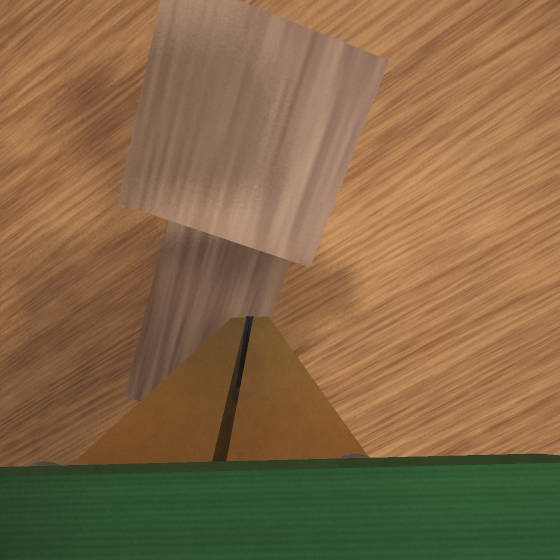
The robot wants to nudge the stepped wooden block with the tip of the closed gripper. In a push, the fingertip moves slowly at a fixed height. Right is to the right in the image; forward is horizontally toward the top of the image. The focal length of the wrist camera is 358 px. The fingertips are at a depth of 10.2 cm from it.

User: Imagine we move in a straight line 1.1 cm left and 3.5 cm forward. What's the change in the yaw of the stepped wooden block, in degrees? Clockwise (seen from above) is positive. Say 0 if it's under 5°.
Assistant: 0
